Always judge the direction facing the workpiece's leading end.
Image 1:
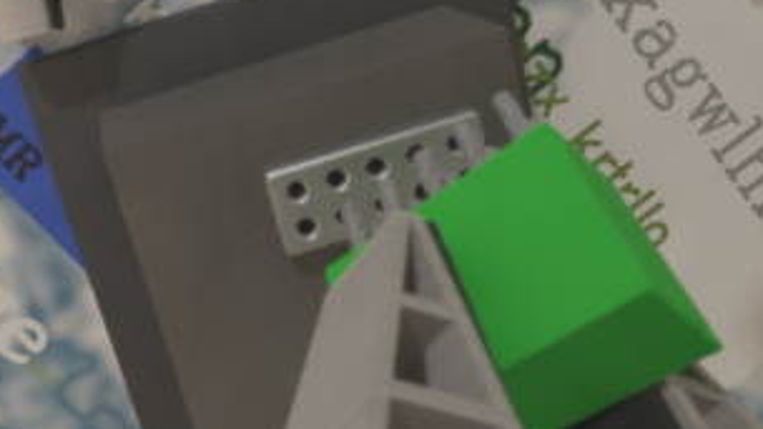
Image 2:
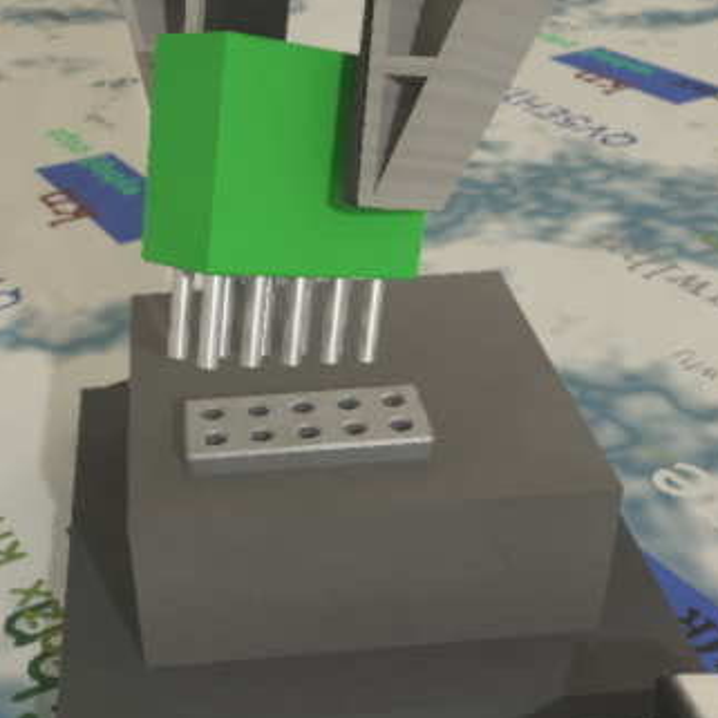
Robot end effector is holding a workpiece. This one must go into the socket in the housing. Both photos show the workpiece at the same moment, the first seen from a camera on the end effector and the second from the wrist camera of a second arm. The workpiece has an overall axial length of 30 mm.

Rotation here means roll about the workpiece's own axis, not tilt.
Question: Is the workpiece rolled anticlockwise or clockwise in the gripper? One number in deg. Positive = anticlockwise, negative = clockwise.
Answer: +19
